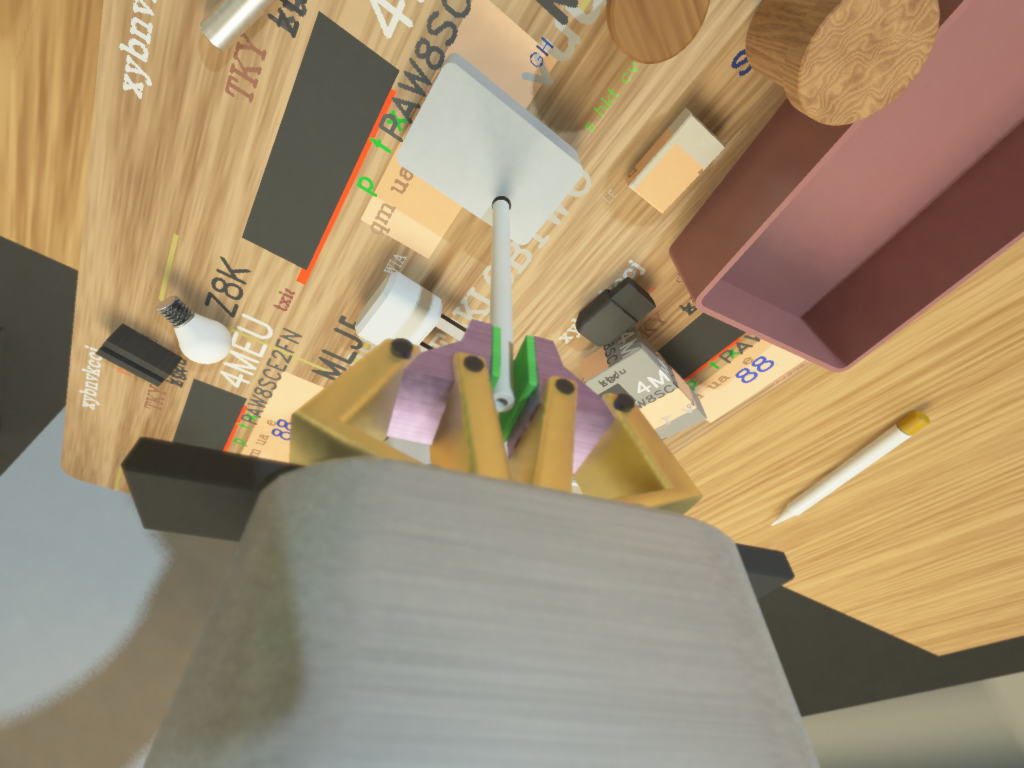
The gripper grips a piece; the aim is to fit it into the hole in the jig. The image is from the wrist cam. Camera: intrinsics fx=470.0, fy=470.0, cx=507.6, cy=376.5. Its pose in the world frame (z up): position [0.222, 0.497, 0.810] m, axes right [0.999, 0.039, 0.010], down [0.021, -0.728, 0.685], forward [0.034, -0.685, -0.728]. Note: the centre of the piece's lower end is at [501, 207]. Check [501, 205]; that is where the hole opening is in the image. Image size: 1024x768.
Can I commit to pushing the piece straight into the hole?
Yes. It's lined up and straight, so slide it straight in.

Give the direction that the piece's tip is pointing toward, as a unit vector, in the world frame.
[0.00, 0.00, -1.00]

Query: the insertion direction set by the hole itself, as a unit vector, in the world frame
[0.00, 0.00, -1.00]

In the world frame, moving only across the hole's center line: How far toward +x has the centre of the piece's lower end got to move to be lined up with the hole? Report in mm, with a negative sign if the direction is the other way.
+0.2

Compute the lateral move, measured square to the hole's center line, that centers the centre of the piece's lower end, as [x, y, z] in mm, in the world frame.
[0.2, -0.2, 0.0]

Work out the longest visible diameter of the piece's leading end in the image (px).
16

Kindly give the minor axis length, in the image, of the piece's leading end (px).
16

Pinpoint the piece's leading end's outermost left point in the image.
[492, 207]

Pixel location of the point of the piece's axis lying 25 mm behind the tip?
[501, 236]

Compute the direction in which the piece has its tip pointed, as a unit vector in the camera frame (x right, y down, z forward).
[-0.01, -0.69, 0.73]

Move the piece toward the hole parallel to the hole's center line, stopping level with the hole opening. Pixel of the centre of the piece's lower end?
[501, 205]

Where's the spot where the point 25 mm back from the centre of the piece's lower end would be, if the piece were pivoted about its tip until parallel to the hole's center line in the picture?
[500, 236]

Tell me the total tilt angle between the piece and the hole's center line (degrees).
0
